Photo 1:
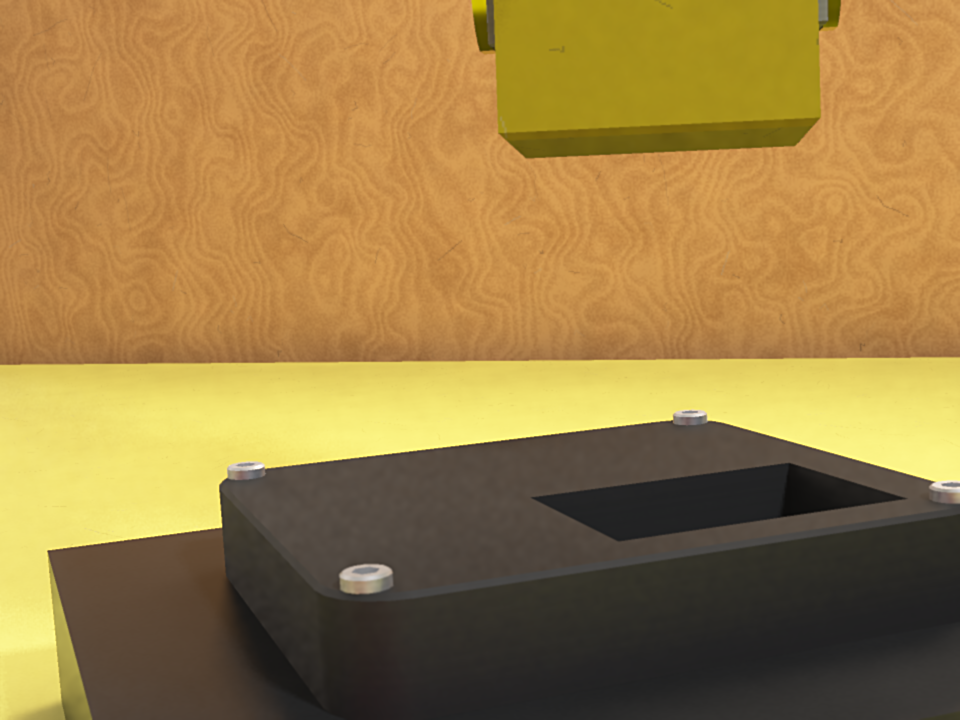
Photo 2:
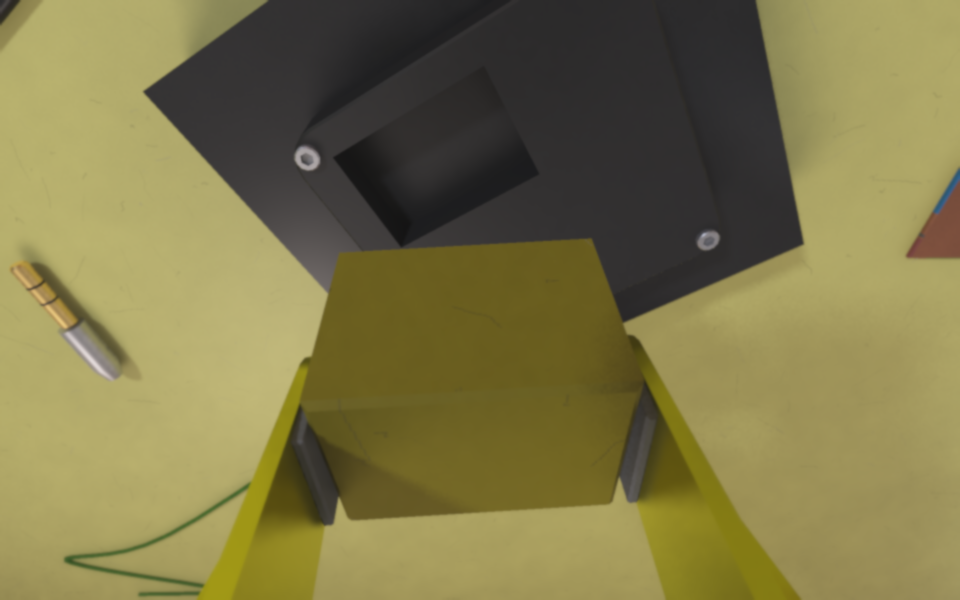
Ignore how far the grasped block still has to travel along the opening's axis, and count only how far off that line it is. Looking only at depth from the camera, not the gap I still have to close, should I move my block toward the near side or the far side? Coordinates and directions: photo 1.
Toward the near side.
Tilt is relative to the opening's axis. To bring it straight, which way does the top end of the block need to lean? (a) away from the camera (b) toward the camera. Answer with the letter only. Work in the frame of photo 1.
b
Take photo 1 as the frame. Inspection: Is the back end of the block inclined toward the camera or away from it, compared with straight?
The back end is inclined 5° away from the camera.
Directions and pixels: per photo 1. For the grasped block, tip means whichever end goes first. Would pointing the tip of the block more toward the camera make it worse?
Yes
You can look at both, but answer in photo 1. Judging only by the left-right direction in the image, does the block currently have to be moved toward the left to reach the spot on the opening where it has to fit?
No
